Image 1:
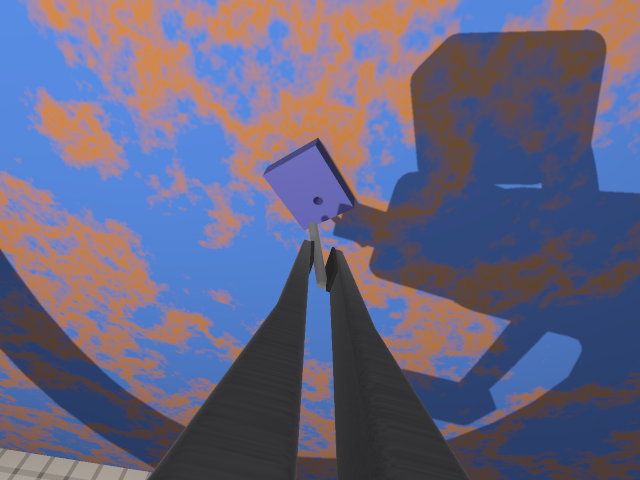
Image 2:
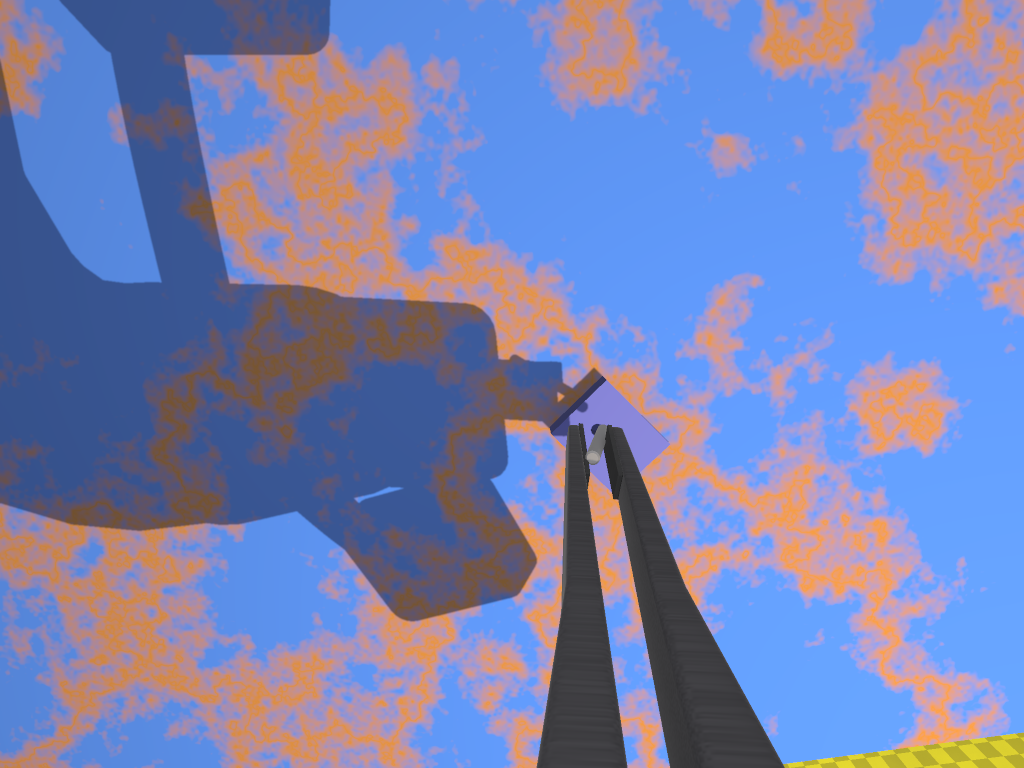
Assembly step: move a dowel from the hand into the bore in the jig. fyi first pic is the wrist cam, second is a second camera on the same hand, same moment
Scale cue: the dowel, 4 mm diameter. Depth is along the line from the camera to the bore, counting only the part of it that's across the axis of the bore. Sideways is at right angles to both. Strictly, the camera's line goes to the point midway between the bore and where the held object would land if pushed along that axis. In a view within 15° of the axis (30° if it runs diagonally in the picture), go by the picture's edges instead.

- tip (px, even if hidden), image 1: (312, 224)
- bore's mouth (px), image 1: (318, 201)
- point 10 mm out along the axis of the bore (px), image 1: (315, 212)
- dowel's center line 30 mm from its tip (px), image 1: (320, 276)
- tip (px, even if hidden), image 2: (603, 429)
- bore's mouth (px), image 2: (597, 429)
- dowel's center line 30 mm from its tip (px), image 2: (594, 453)
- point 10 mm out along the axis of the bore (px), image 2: (601, 437)
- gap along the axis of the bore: 14 mm
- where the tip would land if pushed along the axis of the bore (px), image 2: (597, 419)
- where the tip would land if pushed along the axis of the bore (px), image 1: (316, 208)
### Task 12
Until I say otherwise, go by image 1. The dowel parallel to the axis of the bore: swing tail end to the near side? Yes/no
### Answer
yes
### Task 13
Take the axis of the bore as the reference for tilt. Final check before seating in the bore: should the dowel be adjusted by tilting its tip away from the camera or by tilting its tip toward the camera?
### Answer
It should be adjusted by tilting its tip 3° away from the camera.
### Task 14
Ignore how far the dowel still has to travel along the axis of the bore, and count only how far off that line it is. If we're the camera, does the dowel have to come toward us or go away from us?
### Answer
toward us
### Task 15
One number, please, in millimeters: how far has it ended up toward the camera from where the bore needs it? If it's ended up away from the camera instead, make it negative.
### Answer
-4 mm
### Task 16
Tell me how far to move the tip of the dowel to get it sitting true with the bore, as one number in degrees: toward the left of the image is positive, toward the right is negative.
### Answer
-14°
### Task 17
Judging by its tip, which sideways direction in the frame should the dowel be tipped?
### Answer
Right
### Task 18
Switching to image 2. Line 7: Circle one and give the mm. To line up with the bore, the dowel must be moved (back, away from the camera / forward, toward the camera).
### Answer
Back, away from the camera, 4 mm
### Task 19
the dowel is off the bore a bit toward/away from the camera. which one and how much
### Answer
toward, 4 mm
